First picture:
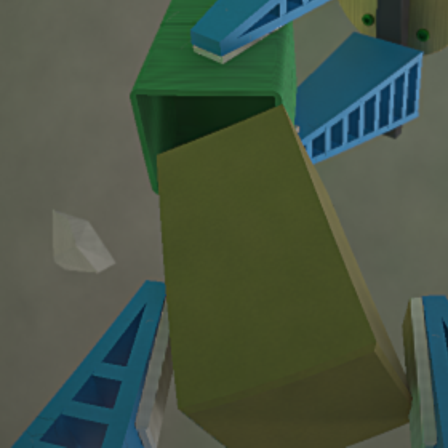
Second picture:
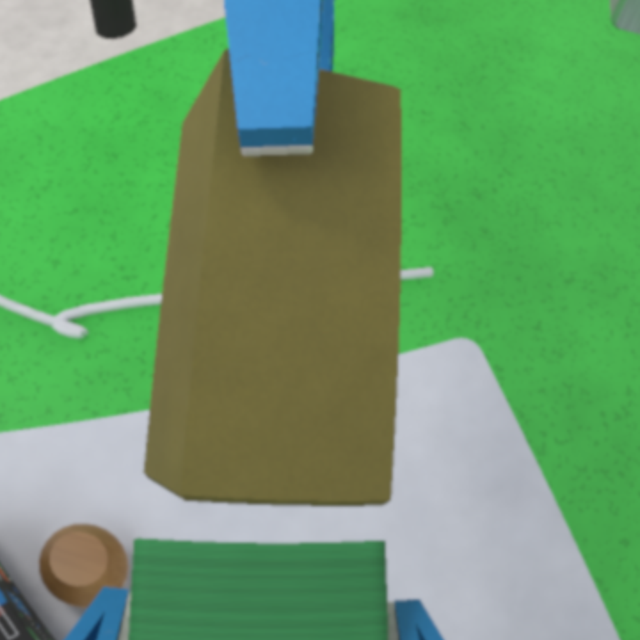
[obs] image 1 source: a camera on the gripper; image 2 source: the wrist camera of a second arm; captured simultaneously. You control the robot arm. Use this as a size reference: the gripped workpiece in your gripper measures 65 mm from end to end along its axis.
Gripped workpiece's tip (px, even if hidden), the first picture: (245, 174)
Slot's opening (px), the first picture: (212, 148)
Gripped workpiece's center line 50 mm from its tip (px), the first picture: (291, 350)
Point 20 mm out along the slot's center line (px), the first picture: (198, 208)
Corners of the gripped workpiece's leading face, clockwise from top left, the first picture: (161, 154), (279, 106), (322, 190), (214, 233)
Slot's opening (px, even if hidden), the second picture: (257, 552)
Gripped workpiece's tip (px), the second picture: (256, 494)
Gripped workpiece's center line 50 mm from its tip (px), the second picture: (279, 184)
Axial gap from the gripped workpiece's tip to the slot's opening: 0.84 cm
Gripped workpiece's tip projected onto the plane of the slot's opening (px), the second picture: (255, 547)
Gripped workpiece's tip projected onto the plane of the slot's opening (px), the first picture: (249, 150)
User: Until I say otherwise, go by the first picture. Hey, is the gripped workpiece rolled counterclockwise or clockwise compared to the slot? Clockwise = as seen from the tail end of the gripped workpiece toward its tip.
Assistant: Counterclockwise
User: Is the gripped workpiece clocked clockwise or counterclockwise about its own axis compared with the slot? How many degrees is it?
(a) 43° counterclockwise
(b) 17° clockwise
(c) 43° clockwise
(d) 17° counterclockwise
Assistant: d
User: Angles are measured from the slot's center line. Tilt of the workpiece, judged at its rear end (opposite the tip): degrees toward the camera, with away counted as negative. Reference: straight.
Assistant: 7°
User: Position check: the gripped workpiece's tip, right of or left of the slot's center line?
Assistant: Right
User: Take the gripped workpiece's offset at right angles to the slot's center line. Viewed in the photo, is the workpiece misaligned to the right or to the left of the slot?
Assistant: Right
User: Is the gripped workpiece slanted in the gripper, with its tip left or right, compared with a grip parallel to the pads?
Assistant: Left
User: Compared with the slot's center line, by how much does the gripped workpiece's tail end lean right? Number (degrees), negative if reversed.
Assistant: 13
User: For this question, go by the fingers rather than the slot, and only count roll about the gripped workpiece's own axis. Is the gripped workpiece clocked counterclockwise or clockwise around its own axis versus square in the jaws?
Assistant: Counterclockwise
